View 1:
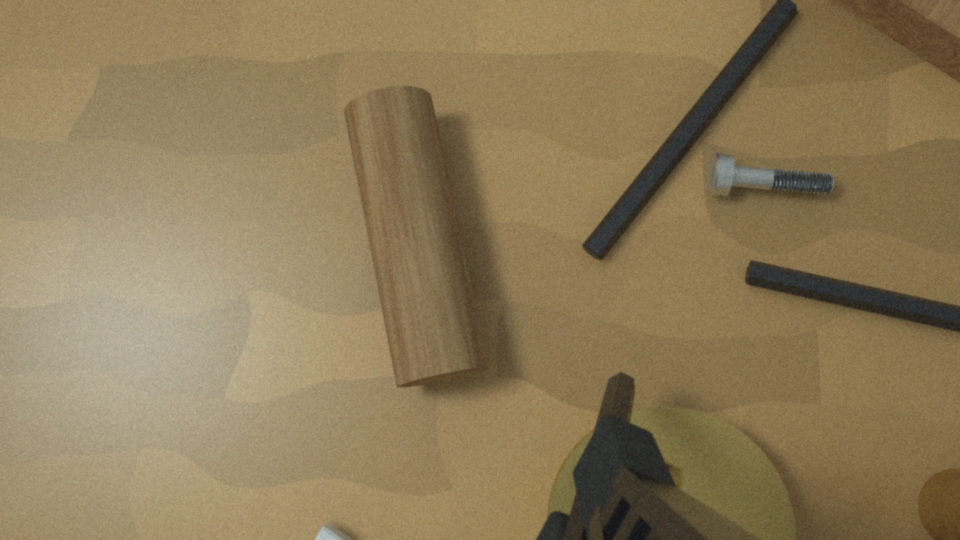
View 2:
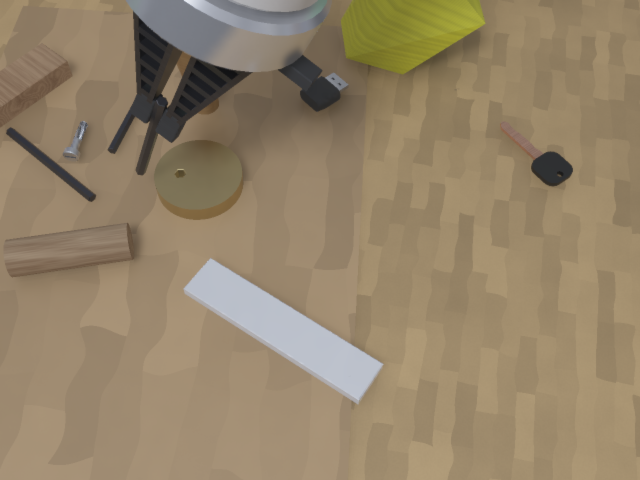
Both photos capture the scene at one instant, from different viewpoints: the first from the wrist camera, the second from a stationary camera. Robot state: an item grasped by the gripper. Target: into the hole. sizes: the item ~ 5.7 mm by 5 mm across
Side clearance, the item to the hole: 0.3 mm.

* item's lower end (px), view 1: (621, 385)
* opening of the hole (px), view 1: (667, 478)
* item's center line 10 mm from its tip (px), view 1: (618, 400)
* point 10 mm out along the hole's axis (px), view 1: (676, 481)
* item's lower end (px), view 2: (140, 171)
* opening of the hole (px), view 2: (180, 173)
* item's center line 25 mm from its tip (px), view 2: (146, 150)
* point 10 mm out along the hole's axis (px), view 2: (177, 162)
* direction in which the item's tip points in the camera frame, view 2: [-0.34, 0.34, 0.87]
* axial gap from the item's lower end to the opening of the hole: 14.3 mm
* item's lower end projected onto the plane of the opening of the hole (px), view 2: (145, 186)
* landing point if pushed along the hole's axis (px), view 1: (614, 388)

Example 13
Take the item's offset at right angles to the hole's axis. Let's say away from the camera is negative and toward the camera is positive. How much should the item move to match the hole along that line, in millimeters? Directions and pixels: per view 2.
-3.7 mm

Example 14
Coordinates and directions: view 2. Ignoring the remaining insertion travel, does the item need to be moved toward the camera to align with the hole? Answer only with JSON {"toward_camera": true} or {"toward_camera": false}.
{"toward_camera": false}

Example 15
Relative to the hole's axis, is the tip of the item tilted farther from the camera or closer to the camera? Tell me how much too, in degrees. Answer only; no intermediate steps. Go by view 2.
16° farther

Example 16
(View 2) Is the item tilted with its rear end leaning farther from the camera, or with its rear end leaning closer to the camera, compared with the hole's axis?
closer

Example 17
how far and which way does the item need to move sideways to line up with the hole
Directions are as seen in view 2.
20.8 mm right

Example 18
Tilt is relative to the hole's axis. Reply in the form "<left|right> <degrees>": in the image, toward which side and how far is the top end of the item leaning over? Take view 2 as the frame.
right 15

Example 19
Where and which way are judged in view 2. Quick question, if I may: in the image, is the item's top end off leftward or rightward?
It is off 15° rightward.

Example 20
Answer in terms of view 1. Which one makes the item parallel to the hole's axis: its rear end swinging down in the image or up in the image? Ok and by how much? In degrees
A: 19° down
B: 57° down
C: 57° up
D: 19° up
D

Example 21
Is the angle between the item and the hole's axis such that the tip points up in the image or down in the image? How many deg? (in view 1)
19° up
